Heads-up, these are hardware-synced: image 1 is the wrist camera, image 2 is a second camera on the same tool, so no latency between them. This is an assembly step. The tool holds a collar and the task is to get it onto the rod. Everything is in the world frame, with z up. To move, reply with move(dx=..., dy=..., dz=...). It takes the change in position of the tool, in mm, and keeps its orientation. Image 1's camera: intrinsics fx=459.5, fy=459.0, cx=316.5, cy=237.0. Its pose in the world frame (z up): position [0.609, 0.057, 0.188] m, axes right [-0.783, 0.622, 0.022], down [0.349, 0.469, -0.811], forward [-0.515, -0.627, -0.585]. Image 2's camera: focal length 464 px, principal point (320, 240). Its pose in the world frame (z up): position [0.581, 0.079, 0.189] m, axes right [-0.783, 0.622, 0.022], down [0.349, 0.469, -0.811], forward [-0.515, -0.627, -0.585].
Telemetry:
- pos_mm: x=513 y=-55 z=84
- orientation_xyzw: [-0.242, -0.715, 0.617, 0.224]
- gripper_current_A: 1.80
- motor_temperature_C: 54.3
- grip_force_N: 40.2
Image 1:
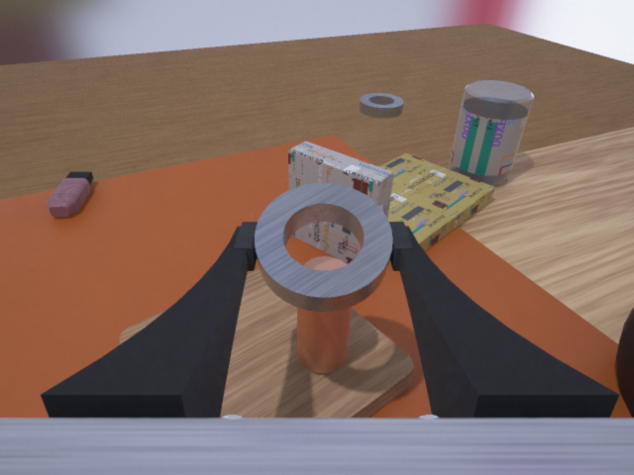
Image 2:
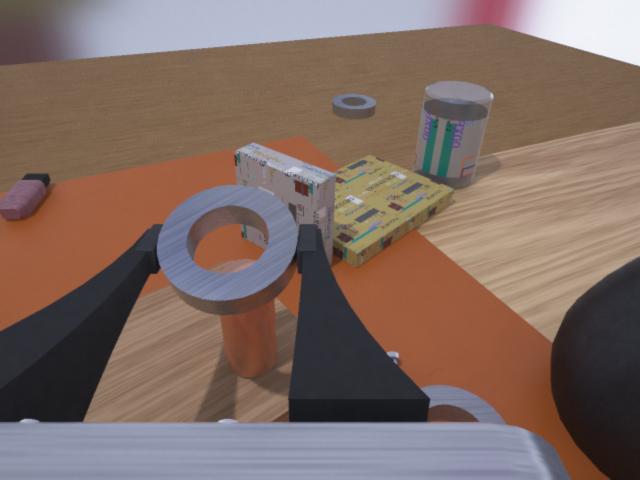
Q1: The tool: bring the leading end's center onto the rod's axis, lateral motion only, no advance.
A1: move(dx=-7, dy=-6, dz=0)
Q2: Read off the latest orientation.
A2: [-0.242, -0.715, 0.617, 0.224]
